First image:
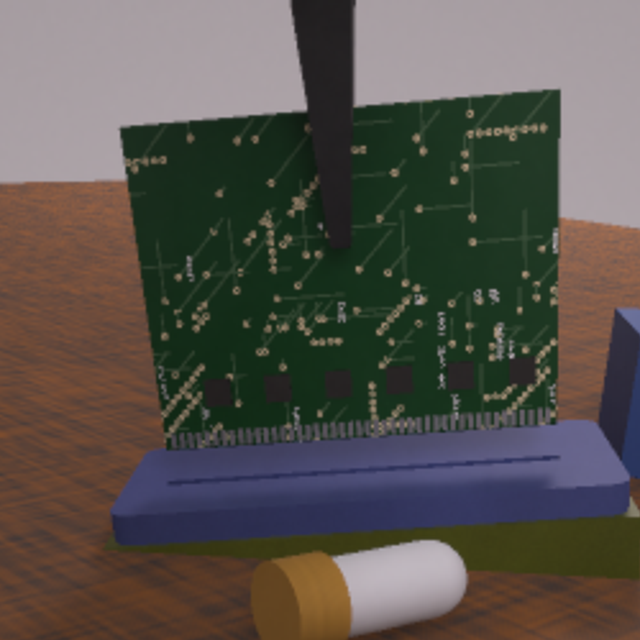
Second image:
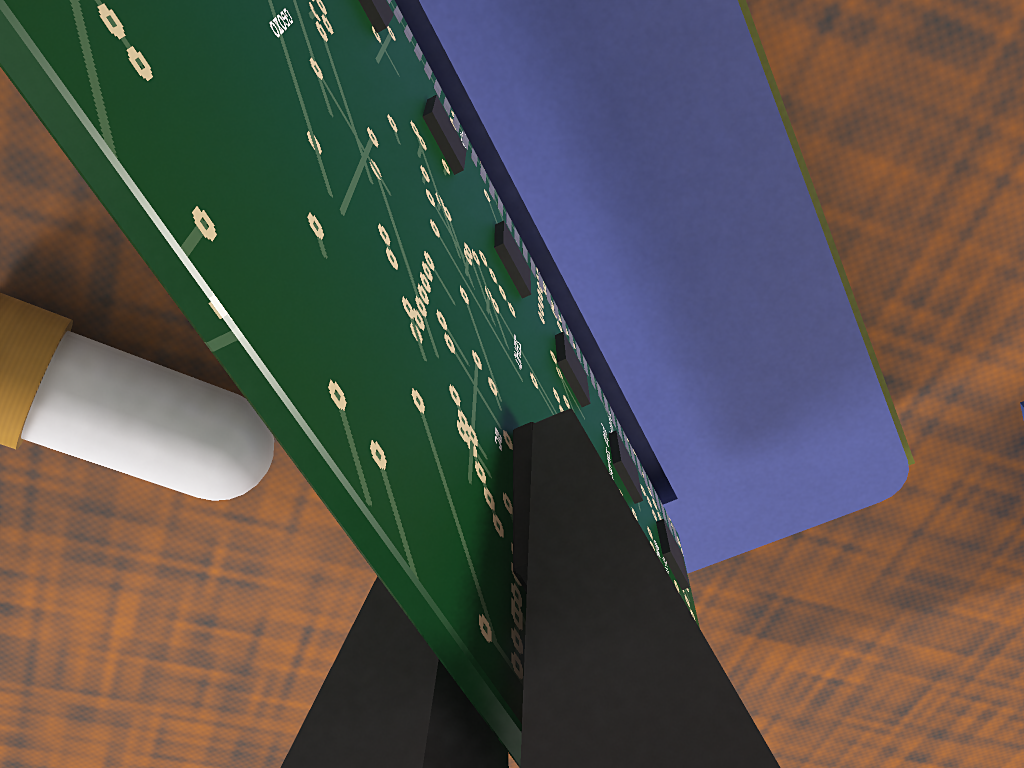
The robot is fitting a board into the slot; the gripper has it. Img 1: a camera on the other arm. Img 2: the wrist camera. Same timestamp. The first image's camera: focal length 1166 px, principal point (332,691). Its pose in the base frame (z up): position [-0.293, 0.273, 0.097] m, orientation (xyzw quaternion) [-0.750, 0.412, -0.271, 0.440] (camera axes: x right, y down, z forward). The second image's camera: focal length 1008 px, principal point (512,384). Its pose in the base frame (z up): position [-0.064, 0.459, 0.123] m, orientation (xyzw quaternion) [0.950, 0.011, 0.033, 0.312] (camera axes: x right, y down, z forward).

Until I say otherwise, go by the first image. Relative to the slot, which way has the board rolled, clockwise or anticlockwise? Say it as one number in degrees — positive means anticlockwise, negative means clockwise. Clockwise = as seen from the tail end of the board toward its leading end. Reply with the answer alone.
0

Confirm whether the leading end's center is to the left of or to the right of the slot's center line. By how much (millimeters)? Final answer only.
right, 0.2 mm
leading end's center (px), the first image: (359,437)
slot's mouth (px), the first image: (361,470)
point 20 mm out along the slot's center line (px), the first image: (355,386)
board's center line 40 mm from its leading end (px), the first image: (347,258)
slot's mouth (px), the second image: (516,219)
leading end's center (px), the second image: (518,247)
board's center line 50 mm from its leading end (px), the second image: (522,523)
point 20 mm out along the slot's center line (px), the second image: (517,290)
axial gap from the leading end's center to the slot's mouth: 8.1 mm
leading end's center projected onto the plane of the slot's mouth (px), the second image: (517,221)
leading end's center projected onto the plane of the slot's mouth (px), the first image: (361,470)

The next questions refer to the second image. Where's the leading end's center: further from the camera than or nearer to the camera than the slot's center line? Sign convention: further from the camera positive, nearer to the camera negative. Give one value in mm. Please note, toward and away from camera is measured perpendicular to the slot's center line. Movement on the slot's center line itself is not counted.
+0.2

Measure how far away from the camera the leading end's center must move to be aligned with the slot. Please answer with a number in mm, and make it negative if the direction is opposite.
-0.2
